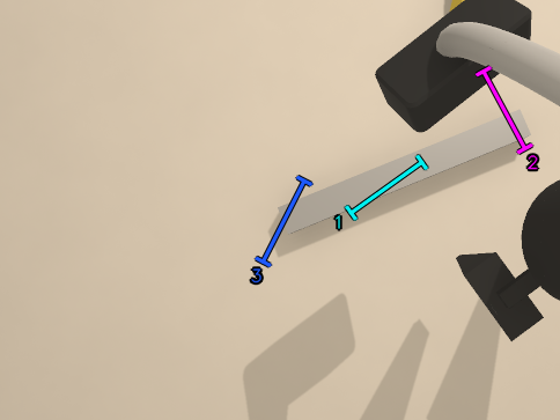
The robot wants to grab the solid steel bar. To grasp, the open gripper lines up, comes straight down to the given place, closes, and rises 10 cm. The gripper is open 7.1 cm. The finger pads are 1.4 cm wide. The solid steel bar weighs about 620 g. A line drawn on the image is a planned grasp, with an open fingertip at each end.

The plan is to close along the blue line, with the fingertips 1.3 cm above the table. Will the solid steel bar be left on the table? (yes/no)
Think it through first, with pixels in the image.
Open fingertips: [263, 261] and [304, 180]
Way in: clear.
The fingers overlap it by 0.5 cm from their tips.
They meet a corner or a slope.
That's too steep for friction to hold.
Answer: yes
